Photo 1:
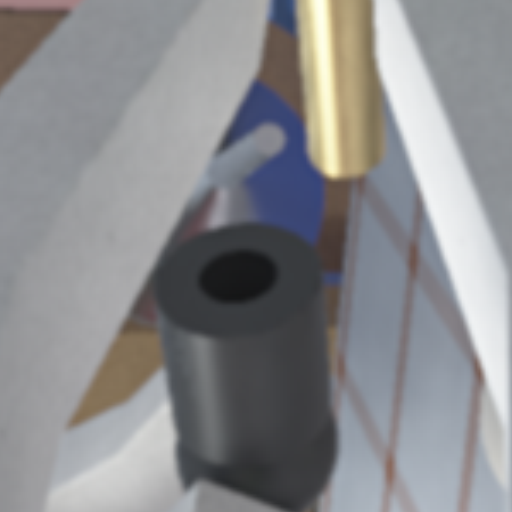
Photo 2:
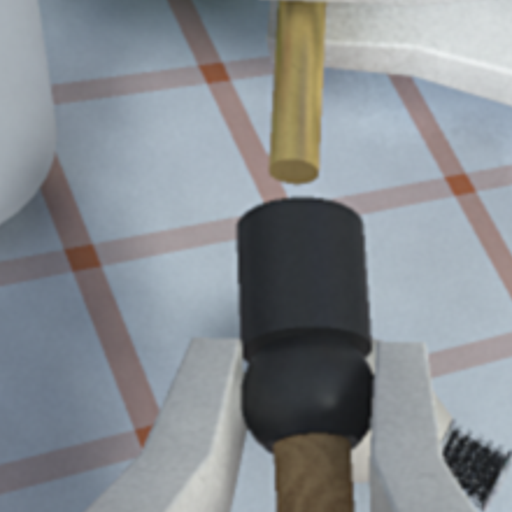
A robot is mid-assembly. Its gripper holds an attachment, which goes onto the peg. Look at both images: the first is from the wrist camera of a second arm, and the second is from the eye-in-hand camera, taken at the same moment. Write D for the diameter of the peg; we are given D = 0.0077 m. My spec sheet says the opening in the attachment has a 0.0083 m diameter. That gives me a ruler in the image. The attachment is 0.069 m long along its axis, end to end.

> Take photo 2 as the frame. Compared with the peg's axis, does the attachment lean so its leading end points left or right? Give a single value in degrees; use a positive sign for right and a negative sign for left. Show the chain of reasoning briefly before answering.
Leading end at (300,226)
30 mm back along its center line: (311,432)
If it were straight, that would be at (290,432)
The difference has a component of 20.7 px right
At about 7.63 px/mm, that's 20.7 / 7.63 = 2.7 mm
Its rear end leans asin(2.7 / 30) = 5° that way, so its leading end points left
=> -5
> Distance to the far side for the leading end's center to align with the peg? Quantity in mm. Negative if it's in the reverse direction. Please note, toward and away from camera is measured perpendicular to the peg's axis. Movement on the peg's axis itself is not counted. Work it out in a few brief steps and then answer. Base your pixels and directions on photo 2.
Photo 2: leading end at (300,226), peg at (293,172)
Photo 1: leading end at (238,276), peg at (348,149)
Let g be the gap along the axis, d the offset away from photo 2's camera, and s the offset to the right in photo 2
s ≈ 1.3 mm
In photo 2 it looks 7.3 mm out along the axis: 0.87 g + 0.49 d = 7.3
In photo 1 it looks -12.3 mm across the axis (right is positive): 1.0 d + 0.01 s = -12.3
Solving: g = 15.3 mm, d = -12.3 mm
=> +12.3
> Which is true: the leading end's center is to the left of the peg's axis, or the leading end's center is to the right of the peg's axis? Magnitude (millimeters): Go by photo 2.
Right, 1.3 mm
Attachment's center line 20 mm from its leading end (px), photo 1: (253,412)
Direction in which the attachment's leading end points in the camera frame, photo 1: [0.00, -0.86, -0.51]
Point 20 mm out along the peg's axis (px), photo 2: (288,292)
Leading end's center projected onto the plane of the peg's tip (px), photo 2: (304,129)
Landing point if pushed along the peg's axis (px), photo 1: (224,169)
